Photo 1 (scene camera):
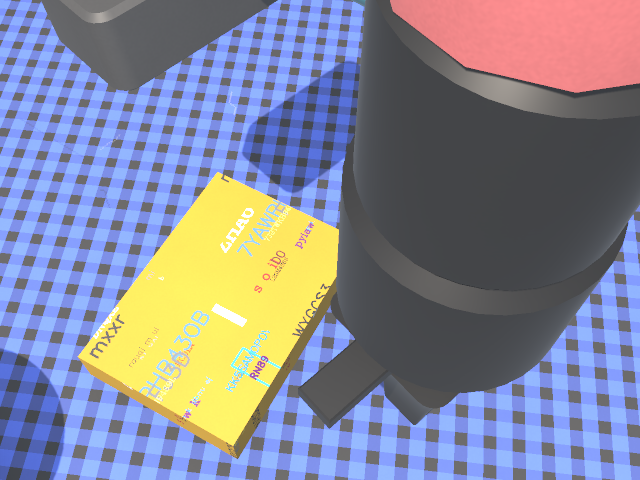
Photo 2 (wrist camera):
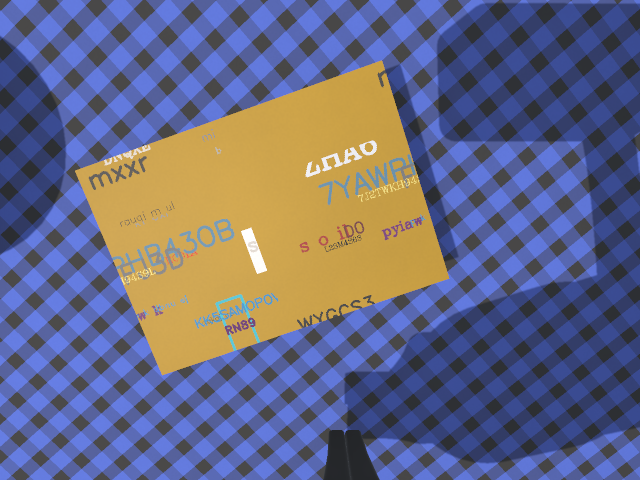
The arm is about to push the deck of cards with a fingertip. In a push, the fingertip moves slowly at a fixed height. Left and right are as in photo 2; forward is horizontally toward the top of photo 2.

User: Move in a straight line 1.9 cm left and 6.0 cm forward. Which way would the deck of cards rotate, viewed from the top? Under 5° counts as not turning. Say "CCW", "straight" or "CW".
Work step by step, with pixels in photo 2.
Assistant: The push goes from [344, 449] to [288, 283].
In photo 2, it goes mostly up.
The center of mass is at [269, 222].
The push's line passes through the center of mass.
Pushing up, through the center of mass, slides it with almost no turn.
Answer: straight

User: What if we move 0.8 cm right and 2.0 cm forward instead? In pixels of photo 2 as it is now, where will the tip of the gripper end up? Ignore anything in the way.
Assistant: [368, 396]
